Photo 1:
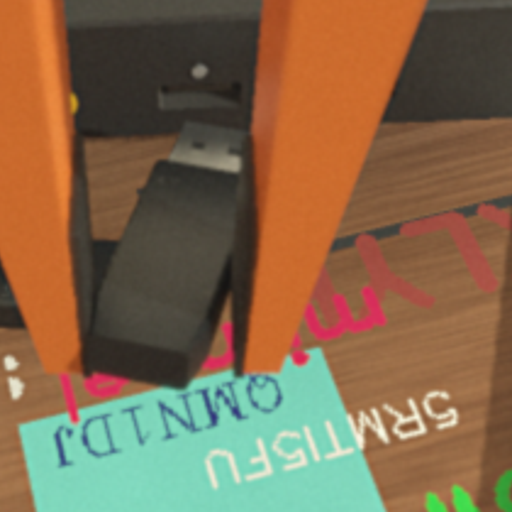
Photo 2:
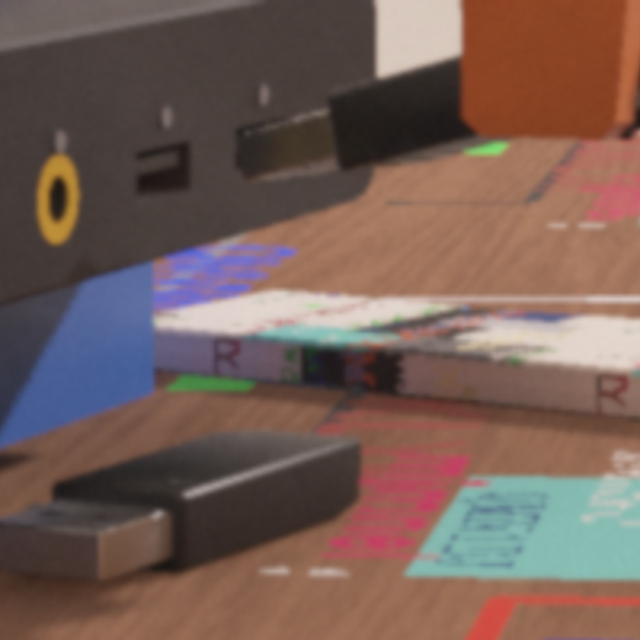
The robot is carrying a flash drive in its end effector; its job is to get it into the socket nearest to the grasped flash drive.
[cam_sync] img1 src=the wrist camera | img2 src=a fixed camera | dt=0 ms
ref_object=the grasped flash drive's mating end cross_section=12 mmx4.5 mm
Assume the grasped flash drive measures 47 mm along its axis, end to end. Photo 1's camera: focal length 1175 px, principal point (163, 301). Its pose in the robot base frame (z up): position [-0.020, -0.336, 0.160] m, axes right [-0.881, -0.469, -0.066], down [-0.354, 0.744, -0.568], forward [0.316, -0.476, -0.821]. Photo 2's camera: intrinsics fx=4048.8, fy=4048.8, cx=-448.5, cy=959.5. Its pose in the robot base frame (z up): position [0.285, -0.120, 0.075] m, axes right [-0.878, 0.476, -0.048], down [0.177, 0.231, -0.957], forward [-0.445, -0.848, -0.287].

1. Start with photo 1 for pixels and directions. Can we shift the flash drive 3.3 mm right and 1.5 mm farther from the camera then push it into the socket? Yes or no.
No. That move goes the wrong way. Swing the flash drive's tail end 14° right and 15° farther from the camera, pivoting on its leading end. Turn it 4° counterclockwise, as seen from its tail end. Move the flash drive 3.3 mm left and 1.5 mm farther from the camera. Then guide it straight in.
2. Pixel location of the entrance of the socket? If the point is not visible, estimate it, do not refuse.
(200, 96)
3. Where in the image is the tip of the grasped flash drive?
(224, 140)
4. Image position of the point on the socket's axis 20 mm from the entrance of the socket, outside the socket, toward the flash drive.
(202, 199)
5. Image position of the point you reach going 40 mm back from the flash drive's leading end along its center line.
(153, 322)
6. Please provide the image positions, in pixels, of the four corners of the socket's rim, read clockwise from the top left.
(158, 86), (241, 82), (242, 105), (160, 109)
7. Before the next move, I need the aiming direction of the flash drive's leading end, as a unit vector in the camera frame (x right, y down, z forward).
[0.25, -0.64, 0.72]
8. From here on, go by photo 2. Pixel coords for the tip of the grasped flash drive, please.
(276, 155)
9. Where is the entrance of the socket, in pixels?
(163, 172)
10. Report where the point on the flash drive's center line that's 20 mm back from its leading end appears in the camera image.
(442, 109)
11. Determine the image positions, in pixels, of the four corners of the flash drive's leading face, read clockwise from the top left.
(232, 135), (310, 128), (318, 173), (241, 182)
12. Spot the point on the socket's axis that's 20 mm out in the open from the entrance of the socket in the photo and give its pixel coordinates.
(355, 175)
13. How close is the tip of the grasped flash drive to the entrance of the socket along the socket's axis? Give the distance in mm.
10.4 mm
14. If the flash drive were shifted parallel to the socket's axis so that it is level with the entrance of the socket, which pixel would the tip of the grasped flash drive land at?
(178, 153)
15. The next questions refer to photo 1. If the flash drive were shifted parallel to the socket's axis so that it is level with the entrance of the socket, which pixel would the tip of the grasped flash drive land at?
(222, 88)
